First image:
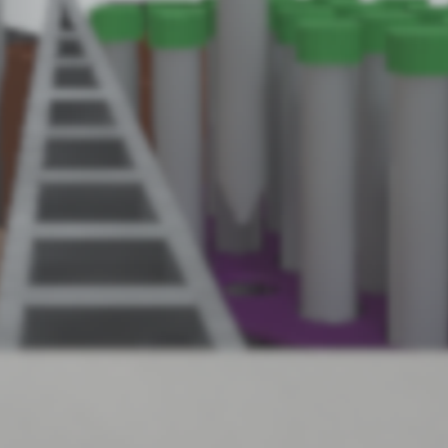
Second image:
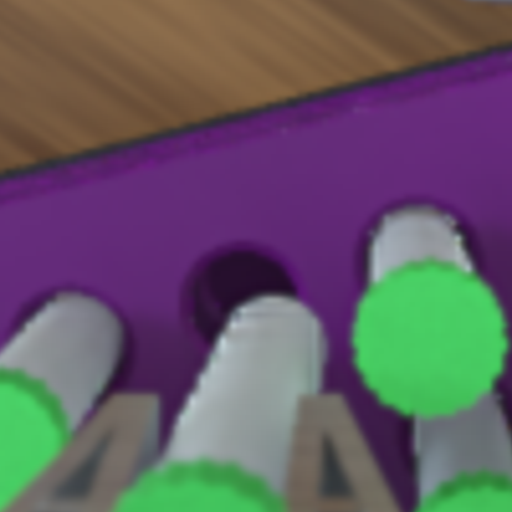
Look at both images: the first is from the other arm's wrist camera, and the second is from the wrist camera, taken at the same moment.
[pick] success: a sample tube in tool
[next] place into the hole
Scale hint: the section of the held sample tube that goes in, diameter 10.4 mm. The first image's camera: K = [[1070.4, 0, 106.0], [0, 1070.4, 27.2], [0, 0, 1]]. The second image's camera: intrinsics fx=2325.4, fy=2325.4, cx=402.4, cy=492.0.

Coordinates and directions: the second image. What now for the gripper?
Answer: Shift the sample tube 4.4 mm left and 1.2 mm up in the image. Then slide it straight in.
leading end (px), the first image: (241, 221)
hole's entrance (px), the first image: (250, 283)
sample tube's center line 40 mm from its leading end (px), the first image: (241, 36)
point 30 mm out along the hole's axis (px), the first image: (249, 144)
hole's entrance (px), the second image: (244, 306)
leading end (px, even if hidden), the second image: (279, 334)
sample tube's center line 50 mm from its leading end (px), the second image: (248, 424)
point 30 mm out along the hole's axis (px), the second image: (227, 349)
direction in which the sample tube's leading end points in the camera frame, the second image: [0.00, -0.22, 0.98]
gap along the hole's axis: 12.3 mm
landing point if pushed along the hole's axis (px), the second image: (283, 317)
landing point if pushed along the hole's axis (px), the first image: (242, 276)
